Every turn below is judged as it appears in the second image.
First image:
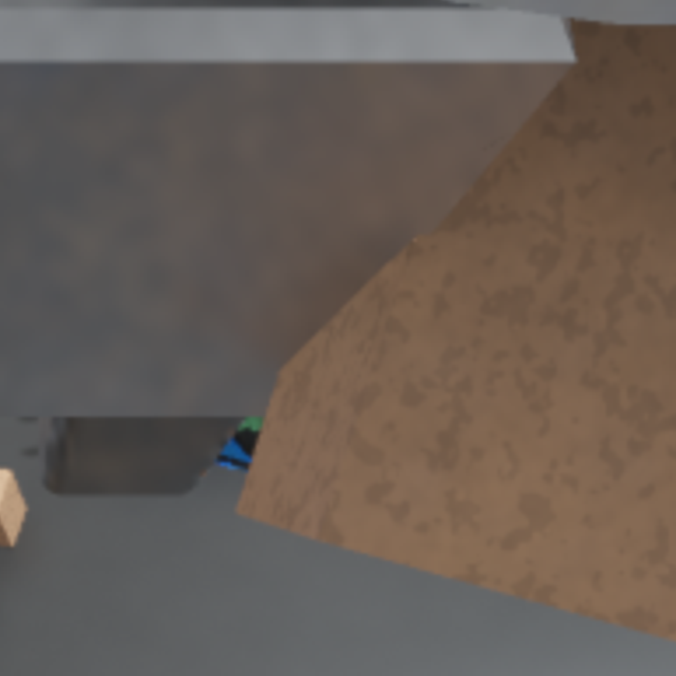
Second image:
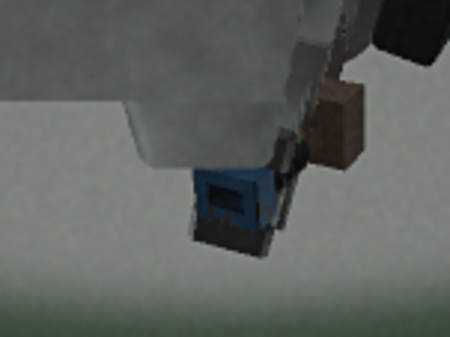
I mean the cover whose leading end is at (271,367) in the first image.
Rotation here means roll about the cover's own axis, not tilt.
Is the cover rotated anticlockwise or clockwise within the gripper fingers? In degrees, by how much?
16 degrees anticlockwise
